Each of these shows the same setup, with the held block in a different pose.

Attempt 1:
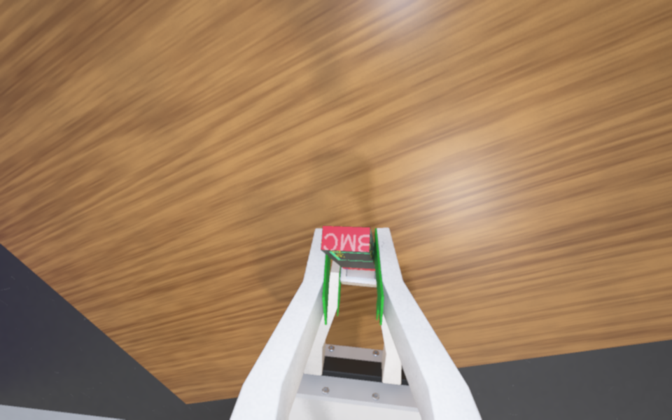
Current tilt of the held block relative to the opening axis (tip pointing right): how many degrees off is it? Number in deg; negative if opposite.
6

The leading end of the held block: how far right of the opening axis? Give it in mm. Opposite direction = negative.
-1
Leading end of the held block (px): (360, 261)
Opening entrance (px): (361, 269)

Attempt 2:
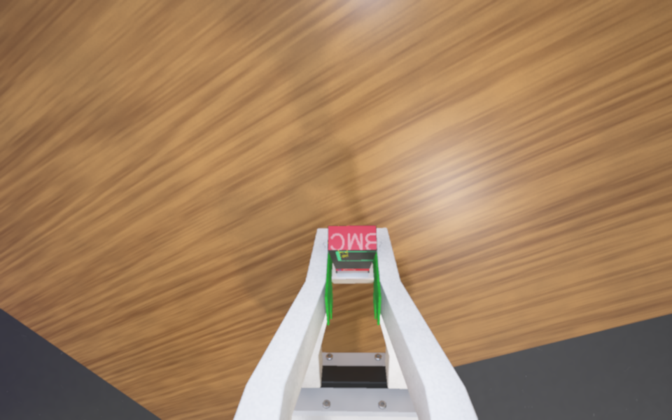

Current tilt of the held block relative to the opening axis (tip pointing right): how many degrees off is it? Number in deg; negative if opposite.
0

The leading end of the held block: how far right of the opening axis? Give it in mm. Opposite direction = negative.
0
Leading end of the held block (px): (352, 262)
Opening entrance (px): (352, 263)

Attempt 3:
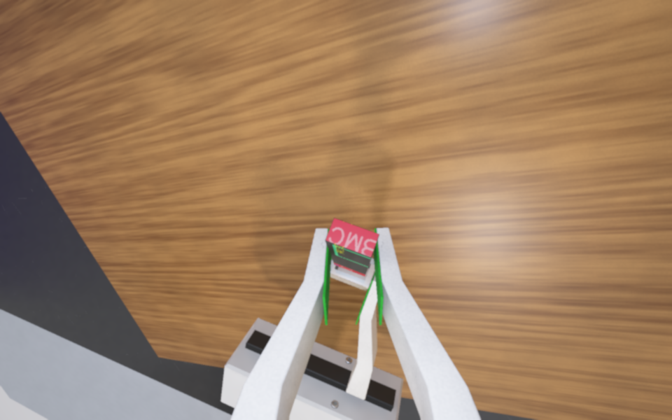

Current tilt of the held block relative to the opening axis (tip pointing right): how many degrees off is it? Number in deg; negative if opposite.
0

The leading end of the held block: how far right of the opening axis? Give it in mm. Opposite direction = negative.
0
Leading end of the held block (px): (352, 262)
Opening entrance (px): (352, 266)

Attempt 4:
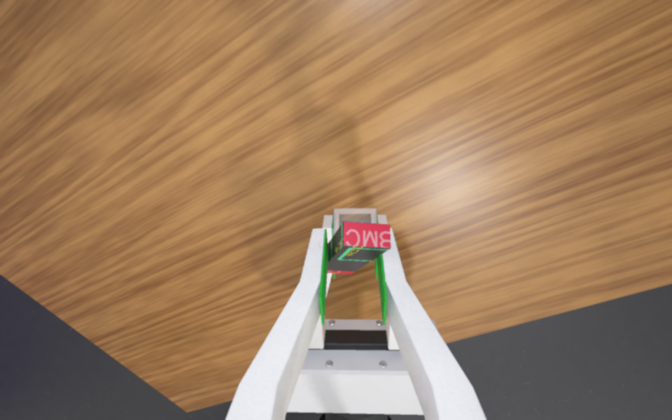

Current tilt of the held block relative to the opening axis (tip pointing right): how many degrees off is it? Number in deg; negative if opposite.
-13

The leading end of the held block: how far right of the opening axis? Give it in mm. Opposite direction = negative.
-10
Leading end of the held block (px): (335, 265)
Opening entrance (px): (355, 222)
